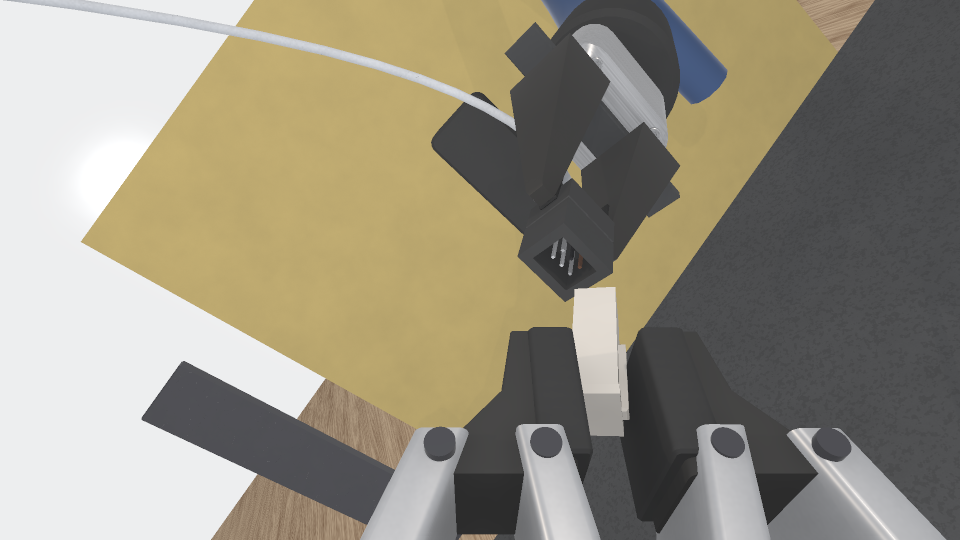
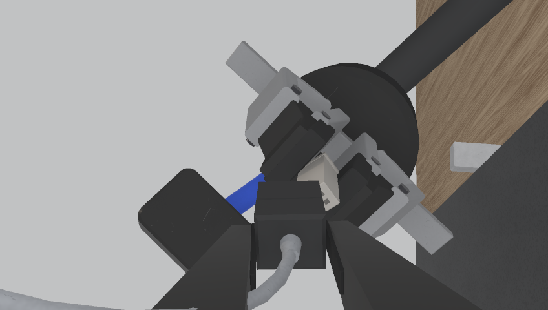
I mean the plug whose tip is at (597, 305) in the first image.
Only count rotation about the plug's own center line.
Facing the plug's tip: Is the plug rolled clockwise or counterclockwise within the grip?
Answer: Clockwise

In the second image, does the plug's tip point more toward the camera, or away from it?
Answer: Toward

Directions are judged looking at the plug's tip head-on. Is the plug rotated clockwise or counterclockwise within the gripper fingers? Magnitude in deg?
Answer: Clockwise, 14°

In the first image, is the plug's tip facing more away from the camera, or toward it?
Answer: Away
